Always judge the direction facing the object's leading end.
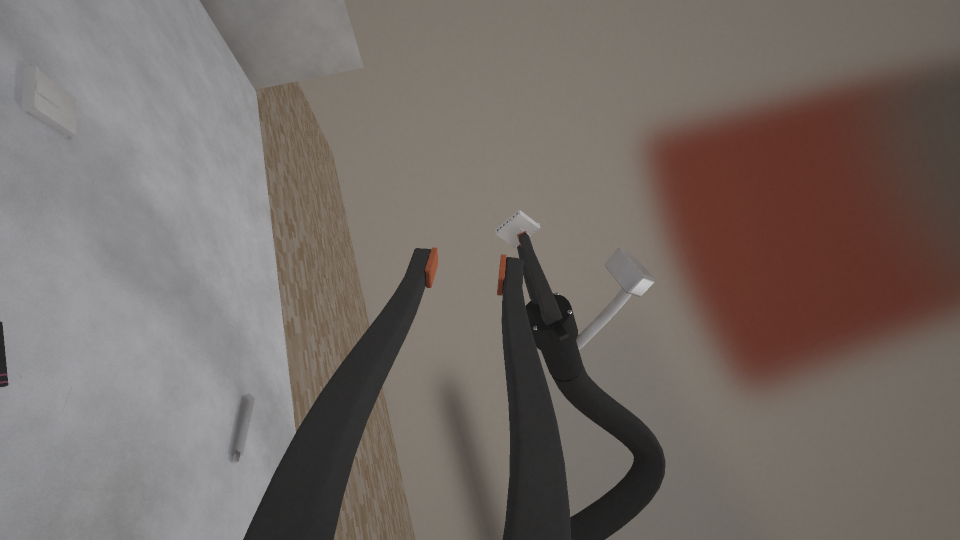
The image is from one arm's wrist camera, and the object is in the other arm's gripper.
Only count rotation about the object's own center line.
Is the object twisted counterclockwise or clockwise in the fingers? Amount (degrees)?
17° clockwise
